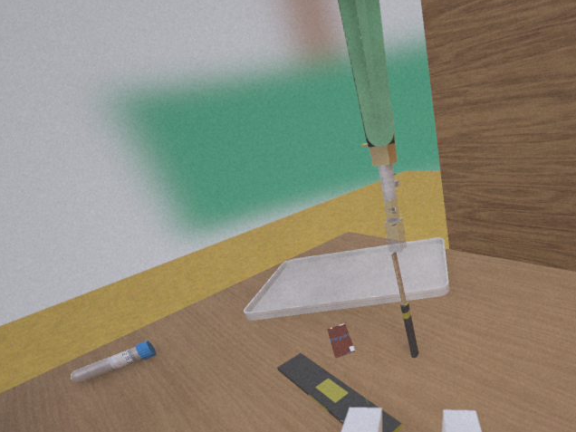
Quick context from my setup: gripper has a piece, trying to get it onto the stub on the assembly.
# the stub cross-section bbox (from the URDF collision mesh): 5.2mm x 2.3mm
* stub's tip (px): [393, 253]
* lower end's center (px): [398, 249]
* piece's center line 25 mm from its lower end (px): [393, 216]
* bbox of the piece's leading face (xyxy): [388, 247, 407, 252]
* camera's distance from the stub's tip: 26.6 cm
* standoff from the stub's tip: 1.9 mm
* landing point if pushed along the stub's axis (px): [398, 252]
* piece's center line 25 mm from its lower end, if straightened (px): [391, 217]

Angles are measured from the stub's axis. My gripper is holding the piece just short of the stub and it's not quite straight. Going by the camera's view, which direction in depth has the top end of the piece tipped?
Away from the camera

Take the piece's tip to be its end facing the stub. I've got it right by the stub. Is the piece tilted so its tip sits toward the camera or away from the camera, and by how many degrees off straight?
Tip toward the camera, 5°

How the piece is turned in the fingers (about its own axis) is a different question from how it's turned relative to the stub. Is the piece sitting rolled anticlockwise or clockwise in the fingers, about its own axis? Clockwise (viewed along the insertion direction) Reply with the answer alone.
clockwise

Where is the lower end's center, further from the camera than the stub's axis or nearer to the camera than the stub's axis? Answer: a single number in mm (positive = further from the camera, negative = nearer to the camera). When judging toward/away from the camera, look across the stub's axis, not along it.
1.2

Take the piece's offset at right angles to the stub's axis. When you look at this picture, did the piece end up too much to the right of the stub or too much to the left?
right

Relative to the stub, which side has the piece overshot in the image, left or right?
Right

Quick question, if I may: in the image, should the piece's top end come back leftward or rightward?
It should come back 3° leftward.

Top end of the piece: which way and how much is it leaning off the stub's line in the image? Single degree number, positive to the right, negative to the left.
3°

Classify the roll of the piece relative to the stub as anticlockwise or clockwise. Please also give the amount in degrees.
Unclear from this view: probably between 4° clockwise and 24° anticlockwise. I'd look again from closer, or from another side.
